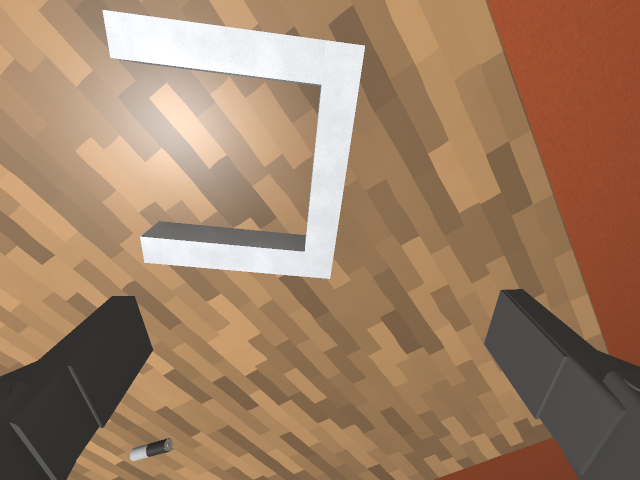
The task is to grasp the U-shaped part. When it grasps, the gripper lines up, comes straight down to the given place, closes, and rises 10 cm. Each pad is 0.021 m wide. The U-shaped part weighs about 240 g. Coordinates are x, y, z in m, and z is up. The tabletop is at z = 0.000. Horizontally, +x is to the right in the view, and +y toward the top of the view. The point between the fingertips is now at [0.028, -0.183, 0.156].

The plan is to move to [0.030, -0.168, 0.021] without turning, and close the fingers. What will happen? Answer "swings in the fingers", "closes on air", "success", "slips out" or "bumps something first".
success

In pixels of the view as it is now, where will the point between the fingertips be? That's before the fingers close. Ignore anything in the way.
[320, 171]

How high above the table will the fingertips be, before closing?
0.021 m
